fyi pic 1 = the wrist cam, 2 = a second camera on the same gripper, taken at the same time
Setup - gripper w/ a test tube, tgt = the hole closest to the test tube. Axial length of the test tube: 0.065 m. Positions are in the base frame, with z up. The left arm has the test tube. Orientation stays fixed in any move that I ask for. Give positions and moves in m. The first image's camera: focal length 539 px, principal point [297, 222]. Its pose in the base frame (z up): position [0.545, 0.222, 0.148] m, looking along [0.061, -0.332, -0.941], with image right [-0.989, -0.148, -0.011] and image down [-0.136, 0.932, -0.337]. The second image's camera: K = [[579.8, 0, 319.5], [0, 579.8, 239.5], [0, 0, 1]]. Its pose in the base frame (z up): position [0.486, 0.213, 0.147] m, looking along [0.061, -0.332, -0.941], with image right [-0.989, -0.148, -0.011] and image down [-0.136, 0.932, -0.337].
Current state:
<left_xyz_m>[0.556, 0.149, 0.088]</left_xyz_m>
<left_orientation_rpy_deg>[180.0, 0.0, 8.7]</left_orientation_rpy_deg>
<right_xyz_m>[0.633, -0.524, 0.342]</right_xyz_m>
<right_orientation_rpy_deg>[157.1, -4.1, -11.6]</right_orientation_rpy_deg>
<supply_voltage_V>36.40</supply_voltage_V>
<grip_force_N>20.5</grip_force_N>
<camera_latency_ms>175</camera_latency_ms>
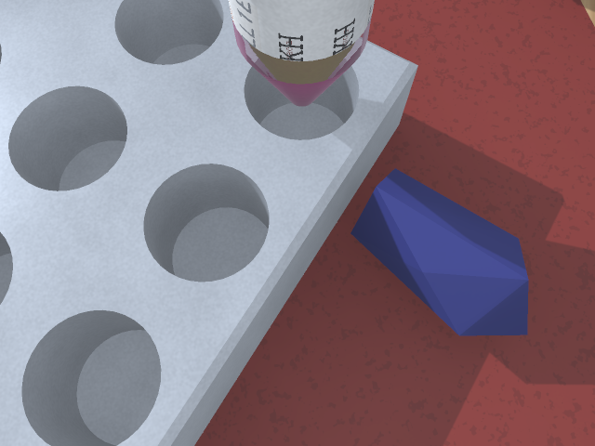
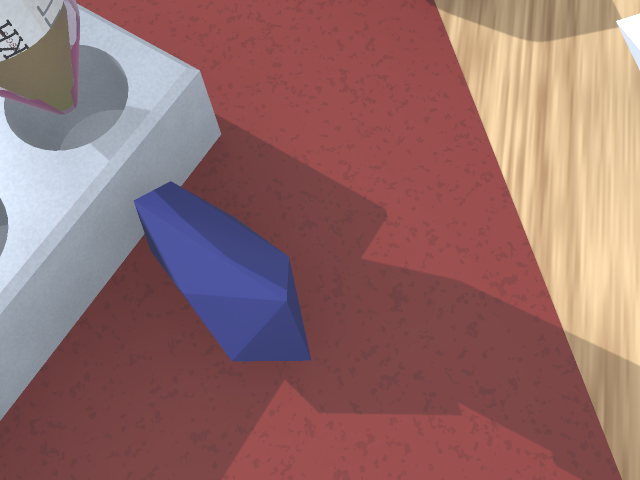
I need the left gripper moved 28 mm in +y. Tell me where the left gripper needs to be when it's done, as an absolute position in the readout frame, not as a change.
[0.556, 0.177, 0.088]
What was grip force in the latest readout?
20.5 N
